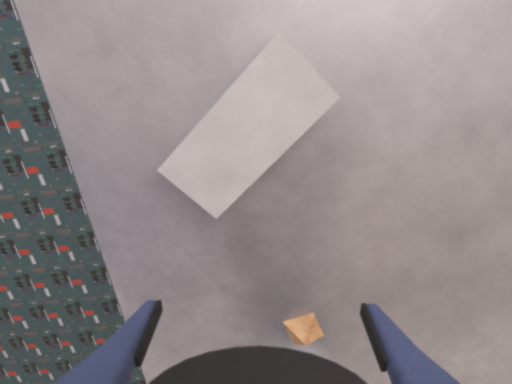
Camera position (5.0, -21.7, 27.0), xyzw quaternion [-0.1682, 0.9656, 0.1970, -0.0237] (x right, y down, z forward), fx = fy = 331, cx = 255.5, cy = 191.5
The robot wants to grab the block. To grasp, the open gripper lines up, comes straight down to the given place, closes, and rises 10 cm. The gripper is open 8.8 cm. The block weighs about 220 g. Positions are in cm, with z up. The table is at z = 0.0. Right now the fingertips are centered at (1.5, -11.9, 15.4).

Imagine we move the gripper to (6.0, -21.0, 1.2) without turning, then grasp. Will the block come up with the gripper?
No.

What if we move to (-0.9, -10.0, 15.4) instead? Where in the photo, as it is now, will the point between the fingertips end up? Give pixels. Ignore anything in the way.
(295, 349)

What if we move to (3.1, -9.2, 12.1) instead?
(219, 293)
